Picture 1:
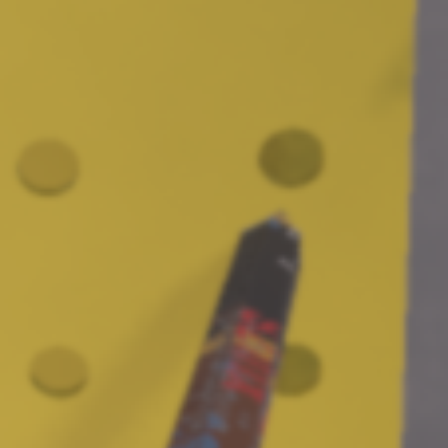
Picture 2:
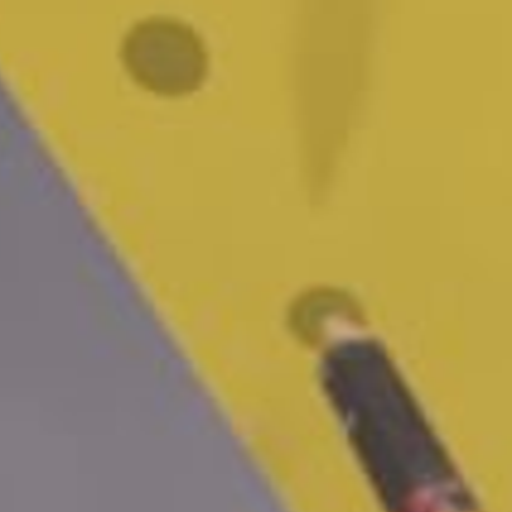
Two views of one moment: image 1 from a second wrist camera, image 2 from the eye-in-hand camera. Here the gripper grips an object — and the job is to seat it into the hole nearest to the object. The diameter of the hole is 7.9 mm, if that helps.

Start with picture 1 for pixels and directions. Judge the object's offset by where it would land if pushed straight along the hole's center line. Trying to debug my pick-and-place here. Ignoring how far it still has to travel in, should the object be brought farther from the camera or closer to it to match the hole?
Closer
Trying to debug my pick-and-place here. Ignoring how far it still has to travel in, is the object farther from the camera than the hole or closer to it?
Farther
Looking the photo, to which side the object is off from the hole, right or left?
Left
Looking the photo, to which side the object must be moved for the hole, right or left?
Right
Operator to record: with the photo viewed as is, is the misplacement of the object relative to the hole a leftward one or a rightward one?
Leftward
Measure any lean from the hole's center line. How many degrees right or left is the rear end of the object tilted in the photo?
7.6° left.
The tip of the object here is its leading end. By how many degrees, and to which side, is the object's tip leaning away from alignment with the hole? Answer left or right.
7.6 degrees, right
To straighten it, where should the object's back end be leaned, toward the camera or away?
It should be leaned away from the camera.
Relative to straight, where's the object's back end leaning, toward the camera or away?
It's leaning toward the camera.
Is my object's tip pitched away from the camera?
Yes.
